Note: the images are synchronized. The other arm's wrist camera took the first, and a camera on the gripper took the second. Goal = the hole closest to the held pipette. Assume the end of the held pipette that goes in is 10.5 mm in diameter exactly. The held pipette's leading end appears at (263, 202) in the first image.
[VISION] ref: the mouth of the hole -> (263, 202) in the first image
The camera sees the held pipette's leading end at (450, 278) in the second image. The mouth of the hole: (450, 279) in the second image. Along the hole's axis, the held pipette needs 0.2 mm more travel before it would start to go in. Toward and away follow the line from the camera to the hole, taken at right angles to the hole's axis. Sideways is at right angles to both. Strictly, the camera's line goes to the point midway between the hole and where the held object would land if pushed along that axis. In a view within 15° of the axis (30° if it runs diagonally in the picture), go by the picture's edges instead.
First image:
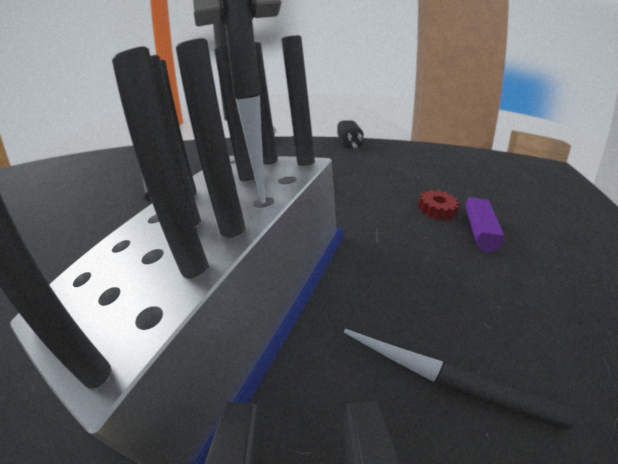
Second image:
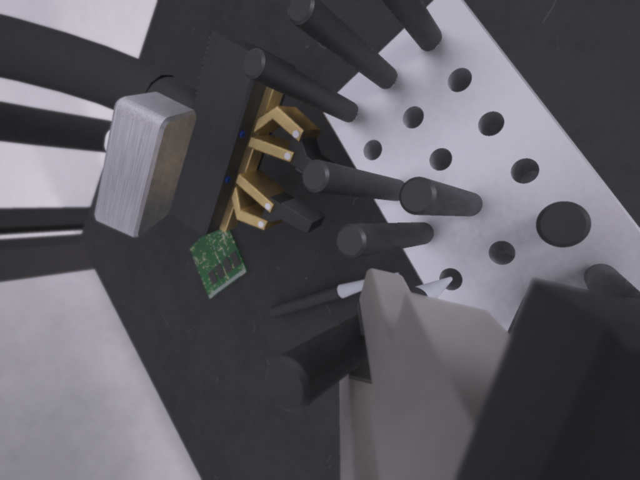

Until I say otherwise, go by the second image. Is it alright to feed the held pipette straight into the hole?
Yes. It's lined up and straight, so slide it straight in.
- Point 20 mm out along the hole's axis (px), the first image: (256, 164)
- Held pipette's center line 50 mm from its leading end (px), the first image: (248, 100)
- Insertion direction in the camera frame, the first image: [0.10, 0.83, 0.55]
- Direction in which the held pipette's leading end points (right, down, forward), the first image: [0.08, 0.84, 0.54]
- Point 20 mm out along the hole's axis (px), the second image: (439, 285)
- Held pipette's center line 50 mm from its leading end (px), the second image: (416, 300)
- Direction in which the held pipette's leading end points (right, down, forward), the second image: [0.55, -0.08, 0.83]
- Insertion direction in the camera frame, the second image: [0.54, -0.05, 0.84]
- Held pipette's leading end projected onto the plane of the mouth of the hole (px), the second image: (450, 278)
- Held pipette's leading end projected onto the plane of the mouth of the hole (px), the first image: (263, 202)
